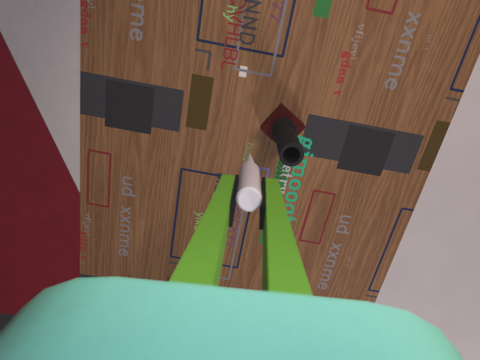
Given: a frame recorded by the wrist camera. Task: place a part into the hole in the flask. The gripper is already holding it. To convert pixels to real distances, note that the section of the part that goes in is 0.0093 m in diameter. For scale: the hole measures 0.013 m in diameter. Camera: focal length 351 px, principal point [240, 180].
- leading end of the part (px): [249, 154]
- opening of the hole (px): [291, 155]
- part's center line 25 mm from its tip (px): [249, 161]
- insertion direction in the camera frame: [0.03, -0.39, 0.92]
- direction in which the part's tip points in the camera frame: [0.03, -0.25, 0.97]
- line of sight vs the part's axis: 10.6°
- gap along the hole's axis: 2.1 mm
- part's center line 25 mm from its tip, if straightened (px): [249, 166]
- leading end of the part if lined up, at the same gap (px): [291, 155]
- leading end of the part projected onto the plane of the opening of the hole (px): [249, 154]
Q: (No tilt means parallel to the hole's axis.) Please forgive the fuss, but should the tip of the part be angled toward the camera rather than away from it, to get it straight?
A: Yes
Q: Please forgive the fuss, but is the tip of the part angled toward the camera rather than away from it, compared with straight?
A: No
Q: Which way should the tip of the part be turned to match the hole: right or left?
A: Right
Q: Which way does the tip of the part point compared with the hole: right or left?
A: Left
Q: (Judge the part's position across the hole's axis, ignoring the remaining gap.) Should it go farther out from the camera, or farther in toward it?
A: Farther out from the camera, 5.9 mm.
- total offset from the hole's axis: 31.8 mm
